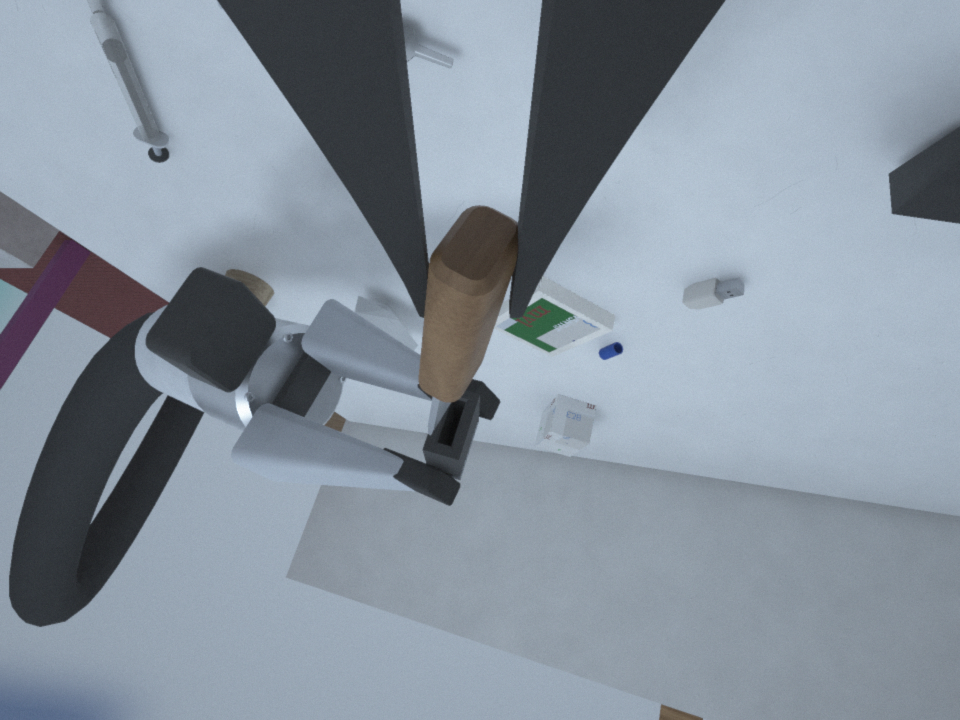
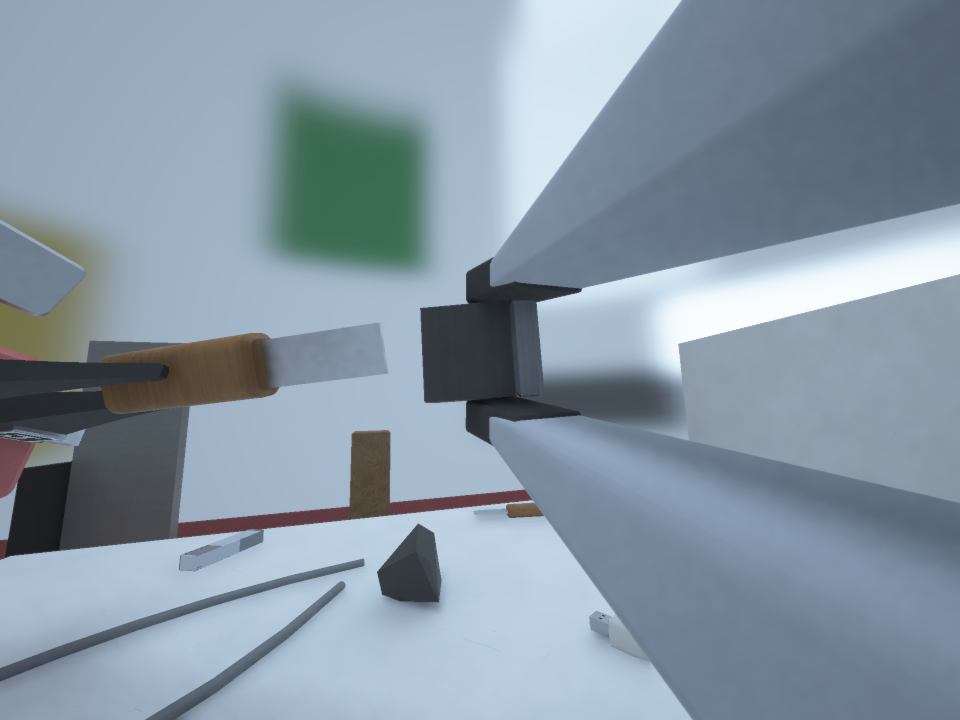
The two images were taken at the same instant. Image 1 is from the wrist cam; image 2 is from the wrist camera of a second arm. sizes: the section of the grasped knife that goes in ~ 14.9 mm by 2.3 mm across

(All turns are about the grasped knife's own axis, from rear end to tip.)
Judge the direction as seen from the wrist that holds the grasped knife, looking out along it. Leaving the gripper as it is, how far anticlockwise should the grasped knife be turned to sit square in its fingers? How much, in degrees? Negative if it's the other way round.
+29
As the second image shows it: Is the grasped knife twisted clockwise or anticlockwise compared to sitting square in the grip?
anticlockwise
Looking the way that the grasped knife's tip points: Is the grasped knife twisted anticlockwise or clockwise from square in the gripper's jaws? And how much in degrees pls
29° clockwise
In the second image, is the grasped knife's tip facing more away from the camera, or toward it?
toward
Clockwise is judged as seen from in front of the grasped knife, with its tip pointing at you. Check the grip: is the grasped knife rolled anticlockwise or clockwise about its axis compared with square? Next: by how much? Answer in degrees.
29° anticlockwise
